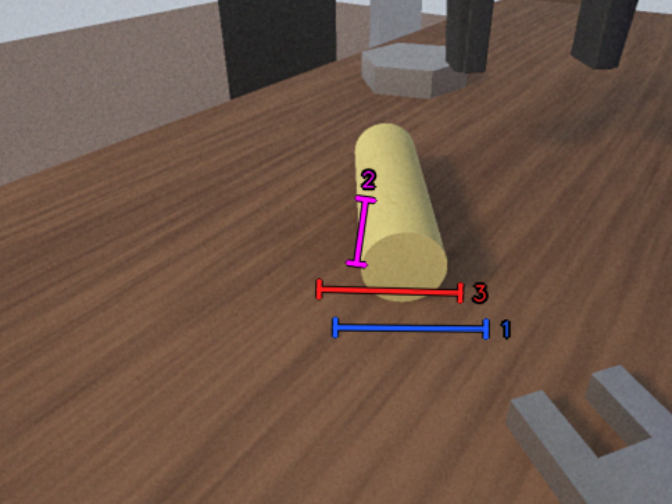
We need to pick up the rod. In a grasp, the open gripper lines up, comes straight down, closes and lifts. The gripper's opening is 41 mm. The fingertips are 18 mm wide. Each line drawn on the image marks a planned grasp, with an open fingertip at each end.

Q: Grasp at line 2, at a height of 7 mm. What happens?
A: A finger hits the rod on the way in.
